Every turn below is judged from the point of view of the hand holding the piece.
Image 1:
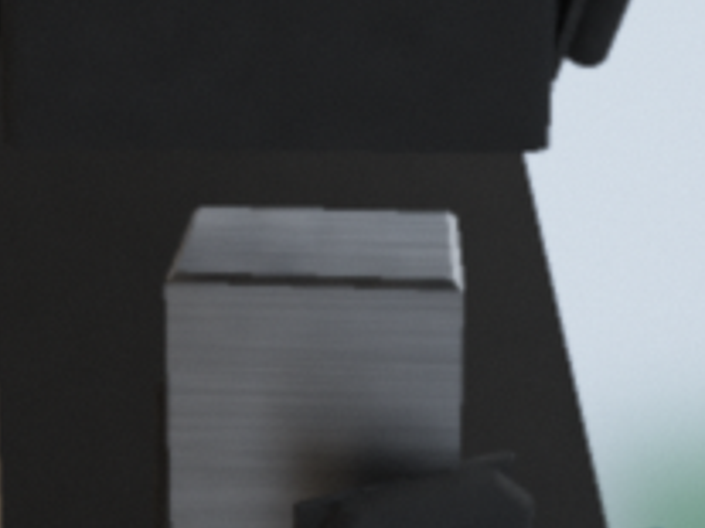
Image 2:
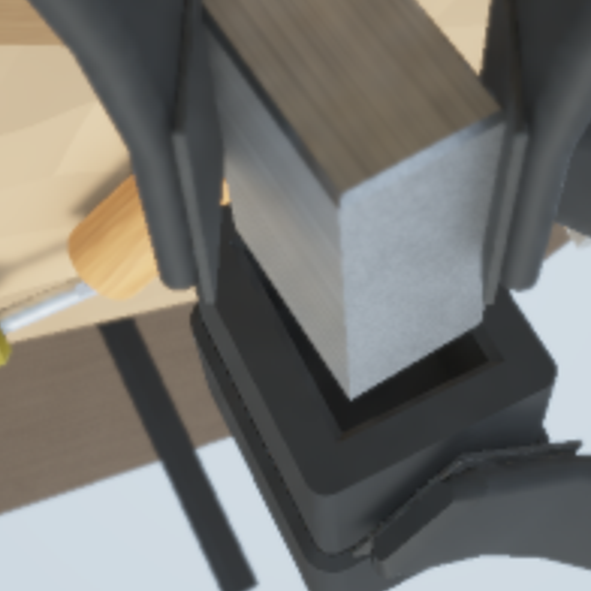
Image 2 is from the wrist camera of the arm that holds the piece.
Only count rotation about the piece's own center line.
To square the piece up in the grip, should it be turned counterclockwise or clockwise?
clockwise

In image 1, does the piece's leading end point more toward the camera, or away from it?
toward

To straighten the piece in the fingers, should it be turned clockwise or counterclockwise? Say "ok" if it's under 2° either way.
clockwise
